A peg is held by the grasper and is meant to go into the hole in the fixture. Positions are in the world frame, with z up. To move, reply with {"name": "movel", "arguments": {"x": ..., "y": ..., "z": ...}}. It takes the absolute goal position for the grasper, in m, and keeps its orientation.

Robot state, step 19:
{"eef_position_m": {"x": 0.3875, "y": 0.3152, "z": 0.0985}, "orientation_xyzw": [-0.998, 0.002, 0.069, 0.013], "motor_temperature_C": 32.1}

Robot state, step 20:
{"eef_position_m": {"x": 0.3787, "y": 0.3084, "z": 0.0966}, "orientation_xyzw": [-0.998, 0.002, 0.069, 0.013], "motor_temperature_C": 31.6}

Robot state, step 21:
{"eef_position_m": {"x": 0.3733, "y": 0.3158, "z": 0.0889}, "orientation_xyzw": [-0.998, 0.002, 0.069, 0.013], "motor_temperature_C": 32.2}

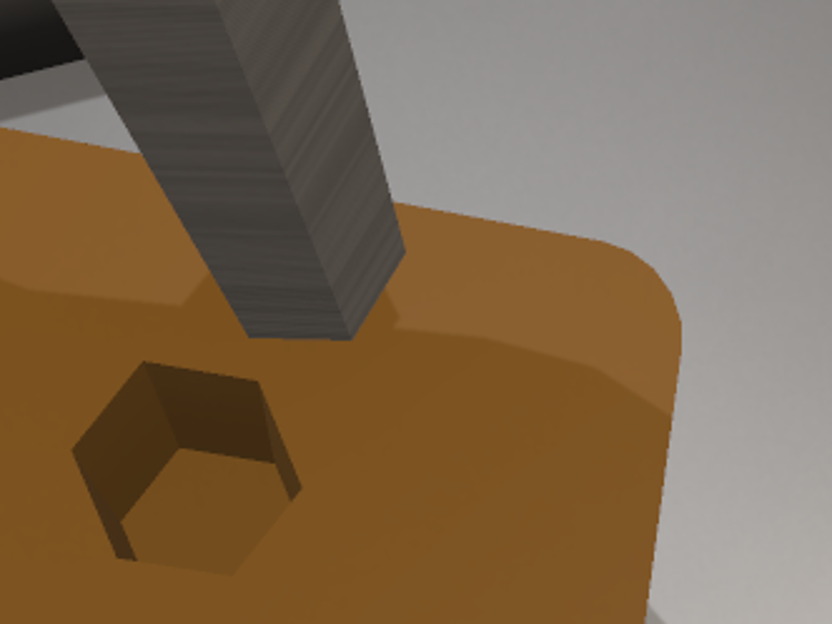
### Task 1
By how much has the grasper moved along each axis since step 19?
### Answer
{"x": -0.0142, "y": 0.0006, "z": -0.0096}
